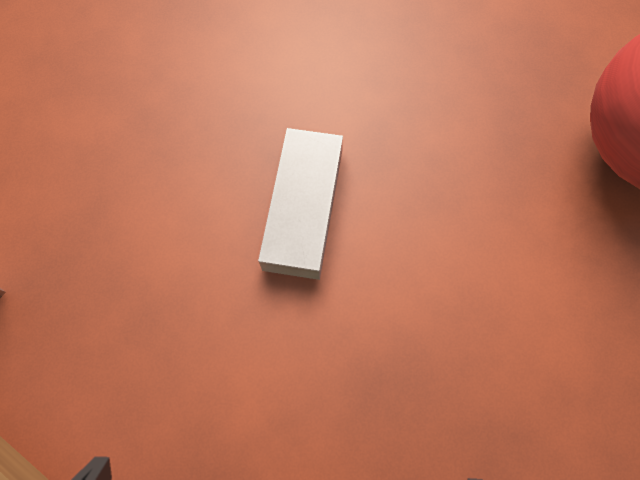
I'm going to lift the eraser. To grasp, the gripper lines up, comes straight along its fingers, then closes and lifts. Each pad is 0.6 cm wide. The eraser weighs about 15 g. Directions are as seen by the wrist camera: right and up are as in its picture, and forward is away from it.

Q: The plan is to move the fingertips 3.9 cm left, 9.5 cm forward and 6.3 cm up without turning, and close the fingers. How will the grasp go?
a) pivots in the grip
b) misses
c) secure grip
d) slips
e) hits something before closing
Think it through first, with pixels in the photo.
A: Open fingertips: [101, 216] and [305, 224]
Their height above the table: 1.0 cm
Way in: a finger hits the eraser at [309, 237].
Answer: e

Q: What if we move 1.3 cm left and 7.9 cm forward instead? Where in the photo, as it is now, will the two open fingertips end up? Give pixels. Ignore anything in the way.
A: [154, 382] and [375, 394]

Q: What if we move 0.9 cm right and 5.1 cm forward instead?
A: [196, 403] and [452, 418]
